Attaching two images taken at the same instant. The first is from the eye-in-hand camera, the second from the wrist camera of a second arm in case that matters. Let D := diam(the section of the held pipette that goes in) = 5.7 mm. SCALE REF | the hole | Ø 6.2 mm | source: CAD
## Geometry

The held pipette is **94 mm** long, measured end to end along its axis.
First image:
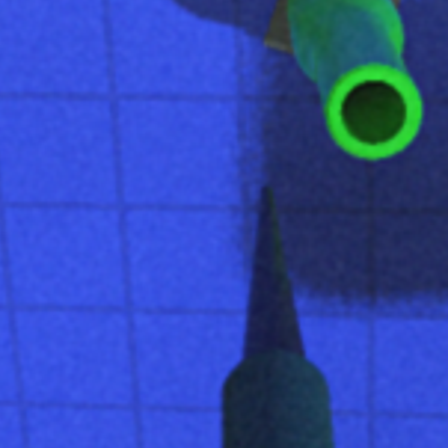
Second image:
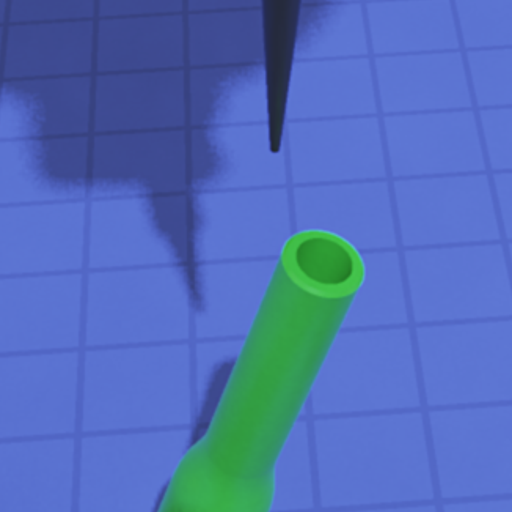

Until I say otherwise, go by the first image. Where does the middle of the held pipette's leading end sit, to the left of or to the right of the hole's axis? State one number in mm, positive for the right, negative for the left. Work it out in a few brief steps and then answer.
Leading end at (266, 191), hole at (373, 112)
Gap along the axis ≈ 4.9 mm
Pushed straight in, it lands at (265, 179)
Its miss has a component of 107.5 px to the left
Scale that way ≈ 10.66 px/mm
Offset = 107.5 / 10.66 = 10.1 mm
=> -10.1
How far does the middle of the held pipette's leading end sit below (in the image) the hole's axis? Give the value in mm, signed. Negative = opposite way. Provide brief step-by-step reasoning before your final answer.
Leading end at (266, 191), hole at (373, 112)
Gap along the axis ≈ 4.9 mm
Pushed straight in, it lands at (265, 179)
Its miss has a component of 67.5 px toward the bottom of the picture
Scale that way ≈ 10.43 px/mm
Offset = 67.5 / 10.43 = 6.5 mm
=> 6.5
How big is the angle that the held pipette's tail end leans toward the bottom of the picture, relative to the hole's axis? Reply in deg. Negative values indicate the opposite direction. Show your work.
Leading end at (266, 191)
30 mm back along its center line: (273, 361)
If it were straight, that would be at (271, 279)
The difference has a component of 84.5 px toward the bottom of the picture
At about 12.32 px/mm, that's 84.5 / 12.32 = 6.9 mm
Its tail end leans asin(6.9 / 30) = 13° that way, so its leading end points toward the top of the picture
=> 13
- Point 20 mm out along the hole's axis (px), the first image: (389, 157)
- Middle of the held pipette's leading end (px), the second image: (274, 149)
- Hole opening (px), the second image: (324, 261)
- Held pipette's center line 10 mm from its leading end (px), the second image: (277, 81)
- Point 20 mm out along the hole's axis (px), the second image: (382, 130)
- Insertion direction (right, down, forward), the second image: [-0.28, 0.64, 0.71]
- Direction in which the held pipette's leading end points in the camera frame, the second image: [-0.06, 0.66, 0.75]
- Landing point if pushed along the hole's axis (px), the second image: (263, 179)
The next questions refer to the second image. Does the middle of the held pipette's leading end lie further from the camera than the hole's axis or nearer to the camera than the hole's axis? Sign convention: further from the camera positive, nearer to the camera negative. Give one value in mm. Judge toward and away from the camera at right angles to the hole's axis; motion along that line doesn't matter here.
7.6
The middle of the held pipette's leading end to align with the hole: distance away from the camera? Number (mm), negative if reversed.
-7.6
